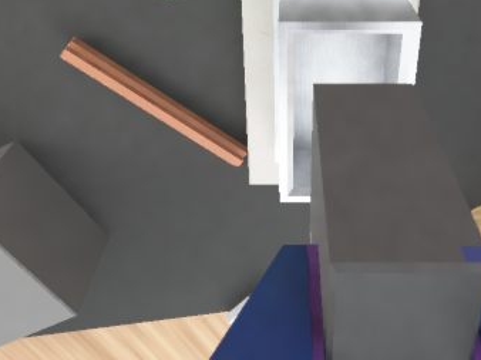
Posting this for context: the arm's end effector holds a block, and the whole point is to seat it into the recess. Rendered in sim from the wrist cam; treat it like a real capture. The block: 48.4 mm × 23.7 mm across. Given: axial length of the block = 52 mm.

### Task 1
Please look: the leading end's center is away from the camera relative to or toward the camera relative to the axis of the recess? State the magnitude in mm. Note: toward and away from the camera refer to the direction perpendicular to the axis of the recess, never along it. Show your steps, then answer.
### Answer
Leading end at [356, 161], recess at [344, 120]
Gap along the axis ≈ 17.5 mm
Pushed straight in, it lands at [349, 121]
Its miss has a component of 1.8 px away from the camera
Scale that way ≈ 2.83 px/mm
Offset = 1.8 / 2.83 = 0.6 mm
Answer: away, 0.6 mm

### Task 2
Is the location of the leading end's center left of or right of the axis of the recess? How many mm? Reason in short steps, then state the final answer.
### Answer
Leading end at [356, 161], recess at [344, 120]
Gap along the axis ≈ 17.5 mm
Pushed straight in, it lands at [349, 121]
Its miss has a component of 4.3 px right
Scale that way ≈ 3.44 px/mm
Offset = 4.3 / 3.44 = 1.2 mm
Answer: right, 1.2 mm

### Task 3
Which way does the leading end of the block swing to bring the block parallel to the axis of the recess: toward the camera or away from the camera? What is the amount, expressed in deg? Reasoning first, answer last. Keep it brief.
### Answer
If it were straight, the block would be seen about 41° from end-on
It's seen about 41° from end-on
Its back end leans 41 - 41 = 0°
Answer: 0°

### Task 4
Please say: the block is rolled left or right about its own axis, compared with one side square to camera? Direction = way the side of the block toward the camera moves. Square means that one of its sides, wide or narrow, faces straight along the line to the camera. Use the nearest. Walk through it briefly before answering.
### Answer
Across its leading end, its midline runs from [314, 162] to [398, 161]
Square to the camera, that would run from [315, 168] to [398, 154]
So it's rolled about 12° right
Answer: right
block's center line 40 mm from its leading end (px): [385, 307]
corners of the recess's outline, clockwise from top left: [294, 36], [404, 36], [387, 192], [293, 192]
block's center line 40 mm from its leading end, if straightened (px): [384, 308]
